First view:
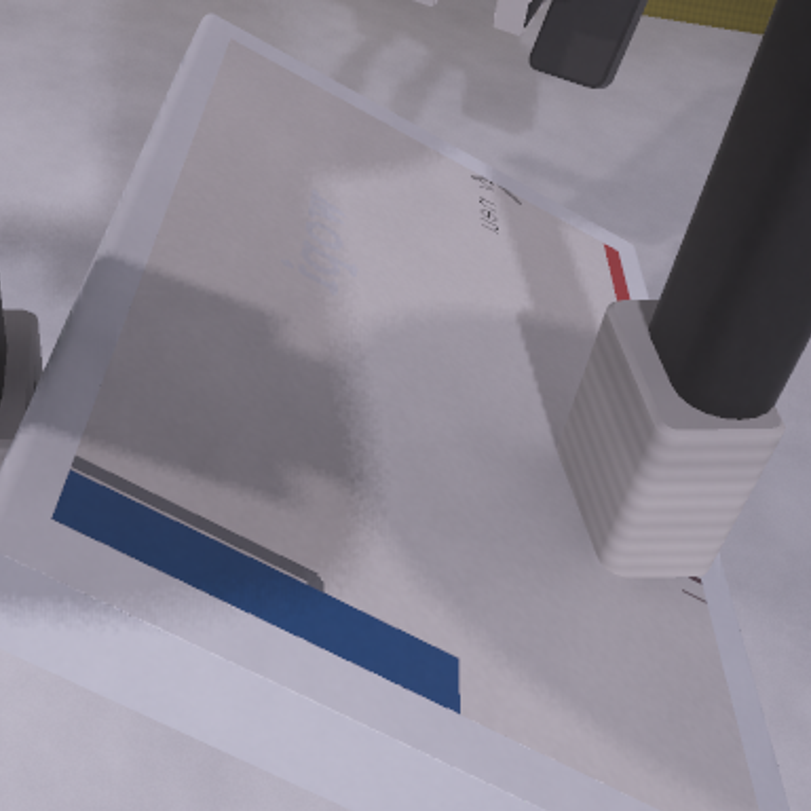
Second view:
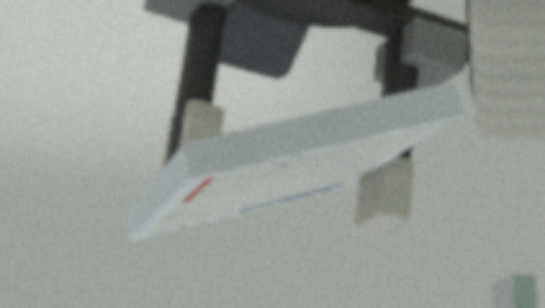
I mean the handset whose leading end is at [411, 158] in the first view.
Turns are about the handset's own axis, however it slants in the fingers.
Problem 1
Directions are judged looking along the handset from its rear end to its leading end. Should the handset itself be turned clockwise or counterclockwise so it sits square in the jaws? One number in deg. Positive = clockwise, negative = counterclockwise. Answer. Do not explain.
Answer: -26
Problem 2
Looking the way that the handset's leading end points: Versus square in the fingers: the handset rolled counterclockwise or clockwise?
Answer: clockwise
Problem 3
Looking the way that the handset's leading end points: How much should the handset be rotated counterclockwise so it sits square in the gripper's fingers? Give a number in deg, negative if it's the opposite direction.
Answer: 26
